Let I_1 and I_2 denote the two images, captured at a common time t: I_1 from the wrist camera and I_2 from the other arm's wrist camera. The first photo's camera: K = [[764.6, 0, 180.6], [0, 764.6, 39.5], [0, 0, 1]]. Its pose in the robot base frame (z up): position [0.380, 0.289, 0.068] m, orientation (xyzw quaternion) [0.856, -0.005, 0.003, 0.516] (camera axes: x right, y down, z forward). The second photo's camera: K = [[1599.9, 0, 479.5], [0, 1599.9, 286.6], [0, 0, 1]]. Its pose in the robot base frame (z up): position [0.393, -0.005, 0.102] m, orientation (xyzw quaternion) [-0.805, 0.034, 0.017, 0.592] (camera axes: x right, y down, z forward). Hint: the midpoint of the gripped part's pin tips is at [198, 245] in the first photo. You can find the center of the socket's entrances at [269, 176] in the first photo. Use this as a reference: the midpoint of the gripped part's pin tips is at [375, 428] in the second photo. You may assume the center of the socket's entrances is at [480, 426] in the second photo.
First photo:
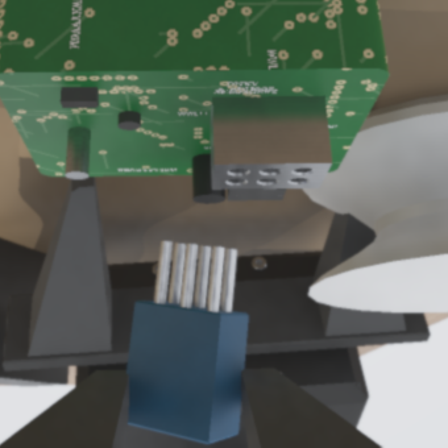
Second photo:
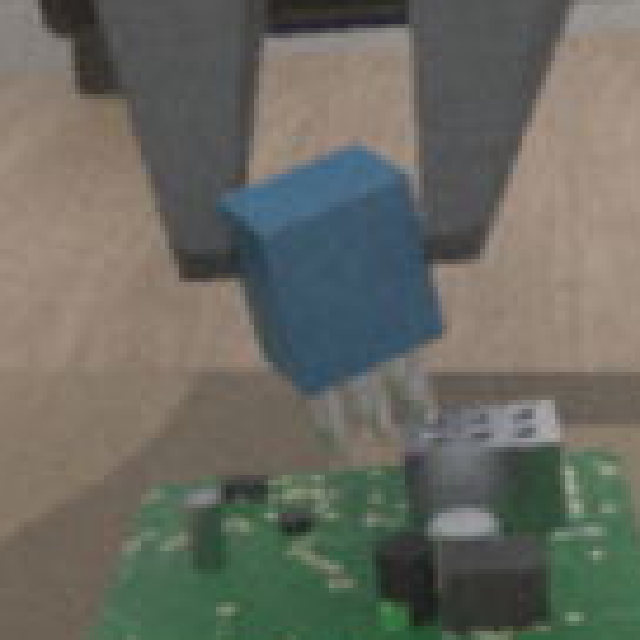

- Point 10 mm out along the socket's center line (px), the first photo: [273, 239]
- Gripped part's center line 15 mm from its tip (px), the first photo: [189, 336]
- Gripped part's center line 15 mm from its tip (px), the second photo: [344, 309]
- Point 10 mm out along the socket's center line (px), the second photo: [474, 346]
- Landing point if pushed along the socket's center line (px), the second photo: [381, 490]
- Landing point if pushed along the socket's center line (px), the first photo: [198, 205]

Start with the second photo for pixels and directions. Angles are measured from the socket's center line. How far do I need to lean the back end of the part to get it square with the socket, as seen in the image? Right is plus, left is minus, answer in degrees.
8°

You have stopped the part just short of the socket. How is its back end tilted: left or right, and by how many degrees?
Left, 8°

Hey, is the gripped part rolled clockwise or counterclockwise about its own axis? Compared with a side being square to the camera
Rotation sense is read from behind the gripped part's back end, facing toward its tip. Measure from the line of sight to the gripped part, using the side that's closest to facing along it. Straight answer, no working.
Counterclockwise

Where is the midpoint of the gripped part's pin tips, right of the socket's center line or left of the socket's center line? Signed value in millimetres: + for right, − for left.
-12

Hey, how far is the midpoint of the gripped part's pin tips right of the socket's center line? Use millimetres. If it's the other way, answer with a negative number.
-12

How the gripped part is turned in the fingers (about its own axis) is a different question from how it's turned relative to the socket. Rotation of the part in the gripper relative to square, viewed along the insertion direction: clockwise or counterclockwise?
Counterclockwise

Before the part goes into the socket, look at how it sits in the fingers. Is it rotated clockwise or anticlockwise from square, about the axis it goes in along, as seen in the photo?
It's rotated anticlockwise from square.

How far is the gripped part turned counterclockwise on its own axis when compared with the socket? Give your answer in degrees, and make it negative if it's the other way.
27

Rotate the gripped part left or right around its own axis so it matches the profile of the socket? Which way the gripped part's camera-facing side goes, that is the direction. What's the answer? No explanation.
Left

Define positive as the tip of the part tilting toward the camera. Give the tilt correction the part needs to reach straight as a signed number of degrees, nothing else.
12

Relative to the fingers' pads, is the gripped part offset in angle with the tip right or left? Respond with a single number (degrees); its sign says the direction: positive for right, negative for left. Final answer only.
7

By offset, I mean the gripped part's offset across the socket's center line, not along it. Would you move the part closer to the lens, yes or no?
No

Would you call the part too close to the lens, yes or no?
Yes
